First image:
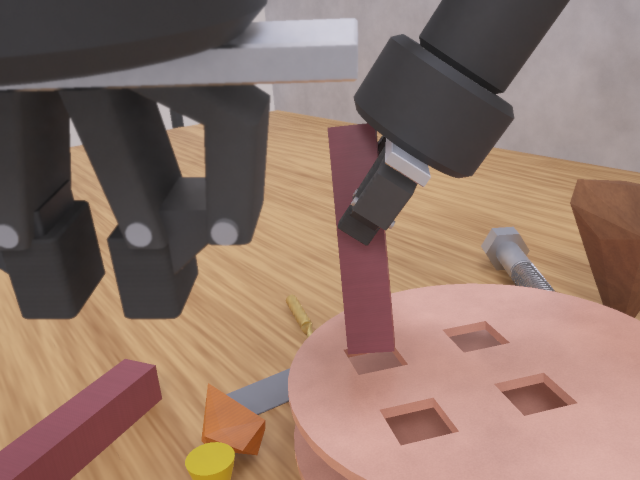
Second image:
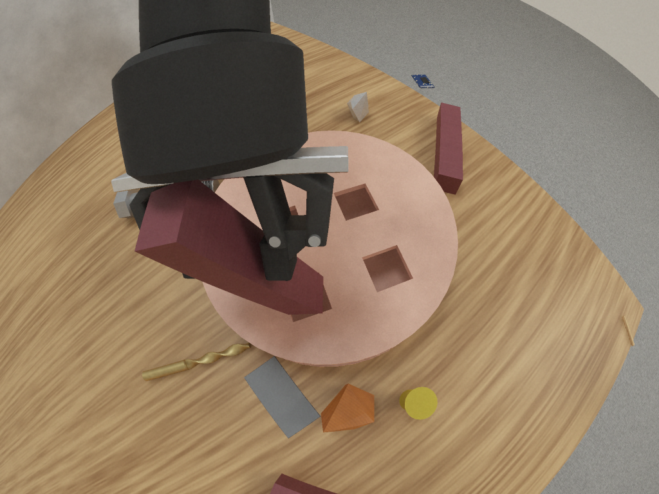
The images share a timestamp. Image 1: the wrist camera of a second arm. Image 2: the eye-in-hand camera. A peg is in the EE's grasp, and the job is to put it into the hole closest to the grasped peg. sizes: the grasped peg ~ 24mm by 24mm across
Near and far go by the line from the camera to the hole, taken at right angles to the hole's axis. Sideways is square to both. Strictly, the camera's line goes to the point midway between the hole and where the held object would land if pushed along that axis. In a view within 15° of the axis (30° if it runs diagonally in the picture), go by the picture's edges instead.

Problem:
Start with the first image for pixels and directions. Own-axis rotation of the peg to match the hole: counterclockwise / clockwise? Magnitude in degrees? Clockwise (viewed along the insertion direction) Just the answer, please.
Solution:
21° counterclockwise
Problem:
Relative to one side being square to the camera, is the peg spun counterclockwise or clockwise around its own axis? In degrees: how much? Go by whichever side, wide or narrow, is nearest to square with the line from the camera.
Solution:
4° clockwise
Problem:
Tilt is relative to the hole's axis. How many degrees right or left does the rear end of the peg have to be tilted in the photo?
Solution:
2° right.
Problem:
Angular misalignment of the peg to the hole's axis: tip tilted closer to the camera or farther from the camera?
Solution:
Closer
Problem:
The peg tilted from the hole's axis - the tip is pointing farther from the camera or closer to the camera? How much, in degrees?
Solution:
18° closer
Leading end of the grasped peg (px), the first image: (372, 347)
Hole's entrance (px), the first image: (374, 356)
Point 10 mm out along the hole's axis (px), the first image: (373, 340)
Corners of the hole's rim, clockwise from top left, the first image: (343, 349), (389, 340), (408, 364), (358, 375)
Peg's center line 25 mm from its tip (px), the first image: (368, 301)
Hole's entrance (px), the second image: (306, 296)
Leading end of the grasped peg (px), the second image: (305, 295)
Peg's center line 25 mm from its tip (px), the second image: (287, 286)
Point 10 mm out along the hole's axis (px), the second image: (304, 292)
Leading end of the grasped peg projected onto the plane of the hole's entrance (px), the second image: (306, 298)
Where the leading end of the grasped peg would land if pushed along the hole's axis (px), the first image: (372, 357)
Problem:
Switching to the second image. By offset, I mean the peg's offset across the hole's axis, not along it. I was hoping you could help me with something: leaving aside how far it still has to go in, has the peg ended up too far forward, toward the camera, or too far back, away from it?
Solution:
forward
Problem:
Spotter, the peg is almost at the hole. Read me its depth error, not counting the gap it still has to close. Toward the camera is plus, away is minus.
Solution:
+1.2 mm
